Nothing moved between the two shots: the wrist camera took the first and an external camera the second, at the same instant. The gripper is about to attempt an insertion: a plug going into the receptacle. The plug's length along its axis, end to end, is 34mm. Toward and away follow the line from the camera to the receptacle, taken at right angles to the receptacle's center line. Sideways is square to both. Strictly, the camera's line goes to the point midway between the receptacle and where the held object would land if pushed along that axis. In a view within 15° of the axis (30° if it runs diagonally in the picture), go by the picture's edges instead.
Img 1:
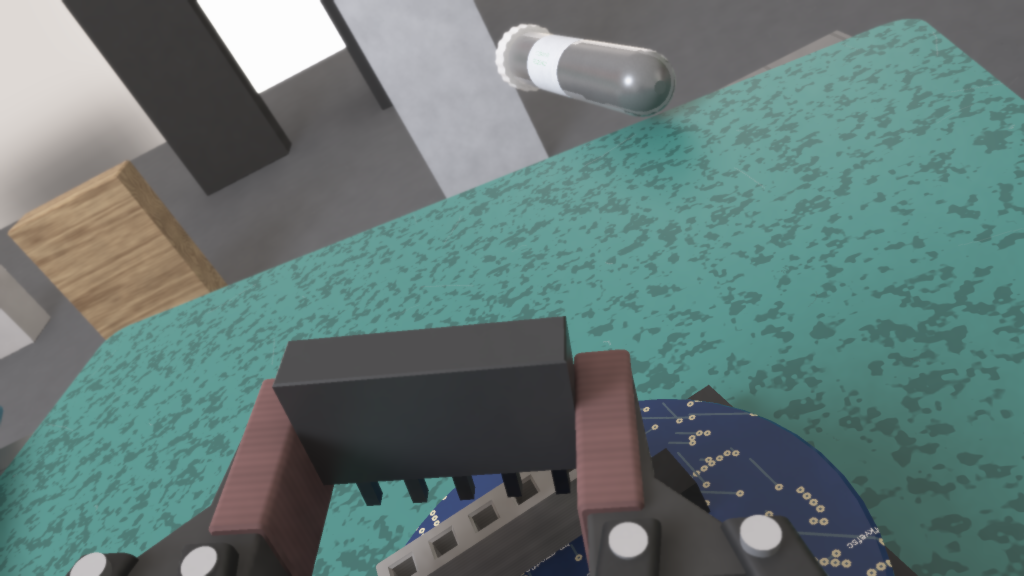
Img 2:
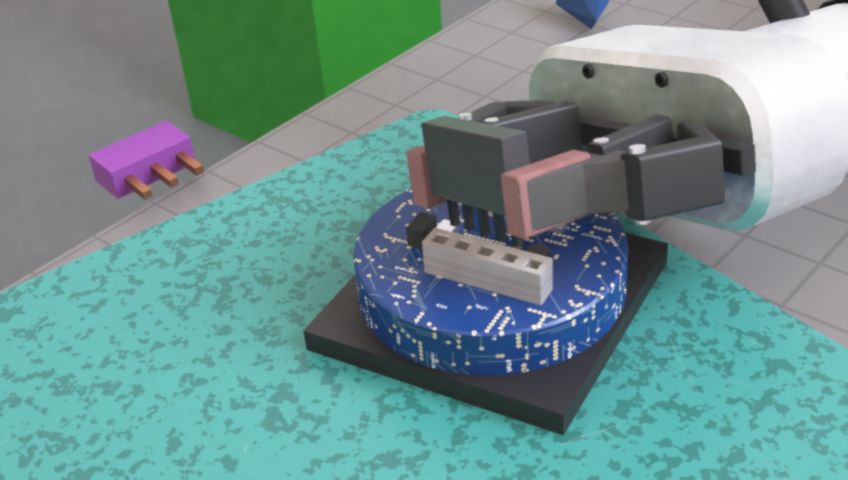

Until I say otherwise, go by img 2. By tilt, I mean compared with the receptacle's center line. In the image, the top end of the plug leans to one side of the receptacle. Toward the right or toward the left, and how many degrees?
Toward the left, 4.5°
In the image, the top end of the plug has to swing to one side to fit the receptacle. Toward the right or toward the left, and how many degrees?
Toward the right, 4.5°
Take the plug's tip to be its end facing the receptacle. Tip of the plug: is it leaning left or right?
Right.
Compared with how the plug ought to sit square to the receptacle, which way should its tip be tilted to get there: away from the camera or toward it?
Away from the camera
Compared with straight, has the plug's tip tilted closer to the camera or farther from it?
Closer to the camera.
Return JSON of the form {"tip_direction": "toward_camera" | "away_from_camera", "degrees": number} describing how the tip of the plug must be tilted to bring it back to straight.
{"tip_direction": "away_from_camera", "degrees": 17.0}
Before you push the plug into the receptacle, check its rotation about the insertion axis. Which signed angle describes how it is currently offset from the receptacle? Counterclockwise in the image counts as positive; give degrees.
-25.5°
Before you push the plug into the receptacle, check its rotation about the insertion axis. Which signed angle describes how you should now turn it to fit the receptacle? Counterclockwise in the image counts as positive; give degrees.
+25.5°
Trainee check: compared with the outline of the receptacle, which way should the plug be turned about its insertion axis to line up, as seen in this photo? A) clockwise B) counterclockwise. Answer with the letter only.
B
